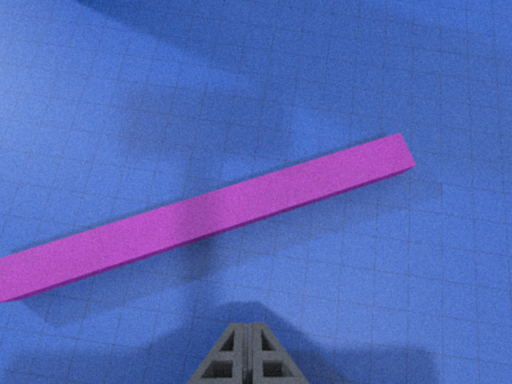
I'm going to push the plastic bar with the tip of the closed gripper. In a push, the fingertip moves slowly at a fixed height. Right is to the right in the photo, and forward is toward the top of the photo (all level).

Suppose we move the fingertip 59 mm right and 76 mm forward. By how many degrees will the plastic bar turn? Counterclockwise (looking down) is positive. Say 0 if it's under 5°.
9
